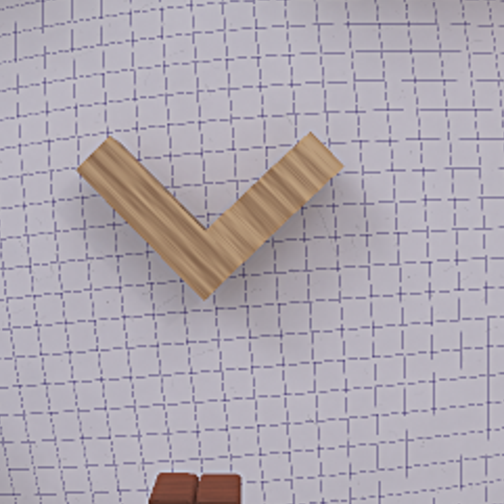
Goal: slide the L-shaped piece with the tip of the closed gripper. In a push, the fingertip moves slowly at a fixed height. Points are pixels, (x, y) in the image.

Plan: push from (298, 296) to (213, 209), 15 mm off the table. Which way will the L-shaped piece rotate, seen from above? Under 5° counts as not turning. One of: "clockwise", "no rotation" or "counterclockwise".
no rotation
